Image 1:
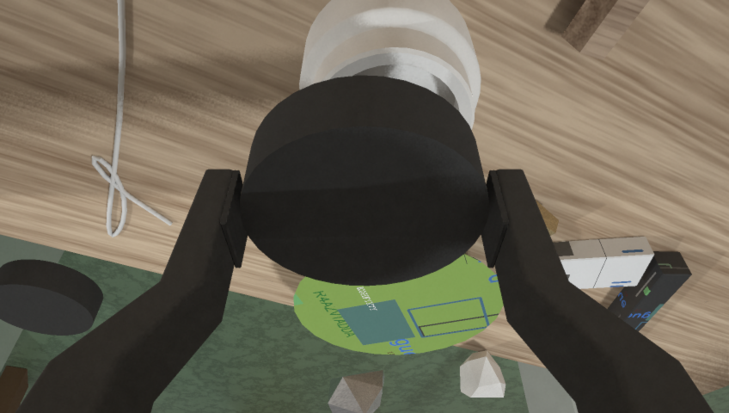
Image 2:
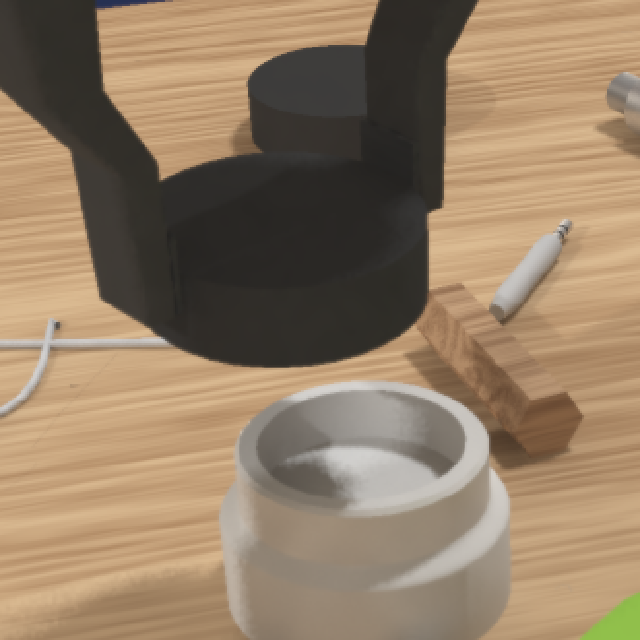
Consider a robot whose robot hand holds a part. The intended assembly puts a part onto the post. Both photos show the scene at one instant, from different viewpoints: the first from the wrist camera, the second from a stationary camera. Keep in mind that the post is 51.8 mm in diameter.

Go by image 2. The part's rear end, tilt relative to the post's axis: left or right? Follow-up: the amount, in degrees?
1° right
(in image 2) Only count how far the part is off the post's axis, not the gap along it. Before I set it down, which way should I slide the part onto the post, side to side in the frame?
Right
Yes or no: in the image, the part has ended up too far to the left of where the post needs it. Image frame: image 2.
Yes
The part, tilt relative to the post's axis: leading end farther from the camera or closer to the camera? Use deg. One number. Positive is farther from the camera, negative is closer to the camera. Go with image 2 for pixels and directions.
1
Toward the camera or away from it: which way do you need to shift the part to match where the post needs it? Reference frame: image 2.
Toward
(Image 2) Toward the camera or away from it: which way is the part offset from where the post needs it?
Away
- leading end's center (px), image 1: (364, 170)
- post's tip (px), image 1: (391, 125)
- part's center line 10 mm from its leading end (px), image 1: (364, 200)
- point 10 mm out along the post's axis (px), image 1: (392, 146)
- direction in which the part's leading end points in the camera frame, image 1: [0.00, -0.76, 0.65]
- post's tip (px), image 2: (361, 442)
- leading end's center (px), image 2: (283, 294)
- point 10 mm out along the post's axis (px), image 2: (358, 399)
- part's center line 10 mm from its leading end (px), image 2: (281, 247)
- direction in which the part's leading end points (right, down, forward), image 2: [-0.02, 0.77, 0.64]
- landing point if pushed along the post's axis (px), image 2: (295, 437)
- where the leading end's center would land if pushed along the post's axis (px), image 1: (364, 95)
